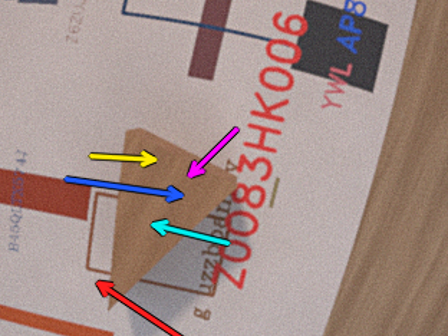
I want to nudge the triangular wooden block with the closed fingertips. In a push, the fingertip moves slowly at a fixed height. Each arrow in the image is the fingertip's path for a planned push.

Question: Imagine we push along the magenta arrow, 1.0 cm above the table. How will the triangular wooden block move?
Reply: It slides along with almost no turn.
